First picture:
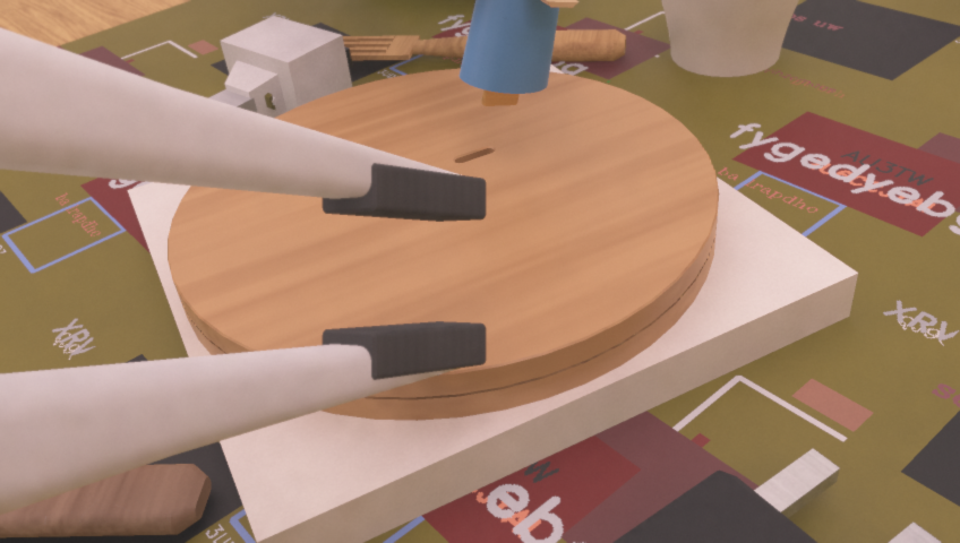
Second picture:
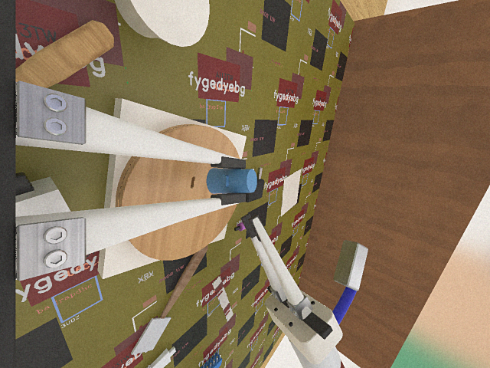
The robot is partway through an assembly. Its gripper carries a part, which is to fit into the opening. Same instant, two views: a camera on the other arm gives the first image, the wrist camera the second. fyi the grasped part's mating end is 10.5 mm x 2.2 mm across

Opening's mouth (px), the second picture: (192, 182)
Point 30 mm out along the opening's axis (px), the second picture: (213, 191)
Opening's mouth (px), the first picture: (474, 154)
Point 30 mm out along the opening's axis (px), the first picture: (462, 51)
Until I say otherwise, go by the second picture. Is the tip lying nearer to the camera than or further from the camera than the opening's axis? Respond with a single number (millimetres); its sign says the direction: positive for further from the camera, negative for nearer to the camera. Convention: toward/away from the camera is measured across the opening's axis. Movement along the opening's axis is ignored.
3.5
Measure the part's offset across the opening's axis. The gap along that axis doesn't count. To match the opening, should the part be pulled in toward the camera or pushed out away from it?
Pulled in
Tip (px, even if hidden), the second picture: (208, 180)
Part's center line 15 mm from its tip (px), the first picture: (509, 48)
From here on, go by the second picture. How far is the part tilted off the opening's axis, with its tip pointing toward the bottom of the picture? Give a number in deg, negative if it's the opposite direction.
15
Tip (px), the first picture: (499, 104)
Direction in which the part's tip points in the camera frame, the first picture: [-0.16, 0.84, 0.52]
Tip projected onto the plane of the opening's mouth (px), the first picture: (503, 156)
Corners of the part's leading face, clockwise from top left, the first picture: (480, 103), (513, 102), (517, 105), (484, 106)
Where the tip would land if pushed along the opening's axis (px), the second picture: (198, 176)
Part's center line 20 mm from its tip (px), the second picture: (224, 180)
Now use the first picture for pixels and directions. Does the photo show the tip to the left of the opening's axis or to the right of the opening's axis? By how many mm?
7.9 mm right
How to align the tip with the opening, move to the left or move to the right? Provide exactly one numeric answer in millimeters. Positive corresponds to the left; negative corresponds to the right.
7.9
